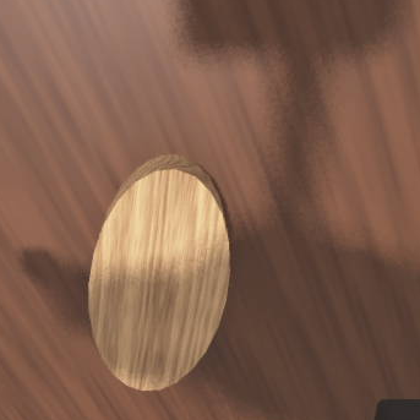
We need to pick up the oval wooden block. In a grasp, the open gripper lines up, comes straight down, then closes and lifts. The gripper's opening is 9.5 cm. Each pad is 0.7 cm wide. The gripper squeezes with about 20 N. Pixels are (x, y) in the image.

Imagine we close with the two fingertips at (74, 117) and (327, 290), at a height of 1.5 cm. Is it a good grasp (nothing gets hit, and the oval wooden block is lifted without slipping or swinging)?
No
